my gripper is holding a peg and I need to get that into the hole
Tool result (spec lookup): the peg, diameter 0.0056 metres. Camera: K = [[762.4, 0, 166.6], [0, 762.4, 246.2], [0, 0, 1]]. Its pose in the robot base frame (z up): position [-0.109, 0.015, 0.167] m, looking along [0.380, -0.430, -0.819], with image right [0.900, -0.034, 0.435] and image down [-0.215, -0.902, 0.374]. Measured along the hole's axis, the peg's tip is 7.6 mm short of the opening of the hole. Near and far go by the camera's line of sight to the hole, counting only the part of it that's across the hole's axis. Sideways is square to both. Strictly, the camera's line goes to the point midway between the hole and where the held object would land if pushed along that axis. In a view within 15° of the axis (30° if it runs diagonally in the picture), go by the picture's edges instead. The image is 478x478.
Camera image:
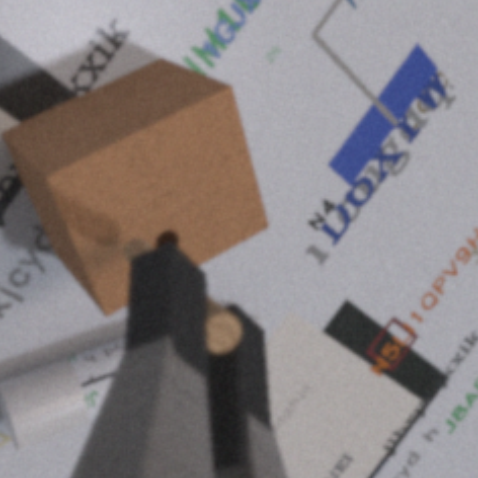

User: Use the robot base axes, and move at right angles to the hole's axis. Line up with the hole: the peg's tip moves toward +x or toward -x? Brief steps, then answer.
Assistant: Move toward the bottom of the picture ≈ -5.4 mm, along [-0.76, -0.64, 0.00]
Move further from the camera ≈ 9.2 mm, along [0.64, -0.76, 0.00]
x: -5.4 × -0.76 + 9.2 × 0.64 = 10.0 mm
Answer: +x
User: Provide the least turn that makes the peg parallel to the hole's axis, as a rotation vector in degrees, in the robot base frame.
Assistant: [11, 9, 0]
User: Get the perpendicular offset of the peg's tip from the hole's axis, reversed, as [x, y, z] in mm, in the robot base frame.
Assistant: [10.1, -3.6, 0.0]
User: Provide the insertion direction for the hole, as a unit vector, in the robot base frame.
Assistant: [0.00, 0.00, -1.00]
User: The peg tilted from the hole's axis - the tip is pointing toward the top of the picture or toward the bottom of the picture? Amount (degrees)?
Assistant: 0°
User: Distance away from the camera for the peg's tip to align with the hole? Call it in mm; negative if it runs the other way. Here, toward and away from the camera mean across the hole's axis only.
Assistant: 9.2
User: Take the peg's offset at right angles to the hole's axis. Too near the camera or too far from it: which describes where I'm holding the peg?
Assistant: Too near the camera.
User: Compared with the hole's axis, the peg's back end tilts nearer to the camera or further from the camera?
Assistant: nearer
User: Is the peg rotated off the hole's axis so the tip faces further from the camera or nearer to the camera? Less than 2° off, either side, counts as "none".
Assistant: further
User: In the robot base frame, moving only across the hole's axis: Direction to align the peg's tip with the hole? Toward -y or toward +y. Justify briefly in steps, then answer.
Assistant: Move toward the bottom of the picture ≈ -5.4 mm, along [-0.76, -0.64, 0.00]
Move further from the camera ≈ 9.2 mm, along [0.64, -0.76, 0.00]
y: -5.4 × -0.64 + 9.2 × -0.76 = -3.5 mm
Answer: -y
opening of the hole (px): [167, 243]
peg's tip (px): [137, 251]
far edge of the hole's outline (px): [175, 250]
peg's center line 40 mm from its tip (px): [202, 314]
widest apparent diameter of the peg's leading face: 28 px
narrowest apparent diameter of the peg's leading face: 27 px
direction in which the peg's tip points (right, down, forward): [-0.28, -0.23, 0.93]
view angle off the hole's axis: 35°
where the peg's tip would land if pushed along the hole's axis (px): [122, 237]
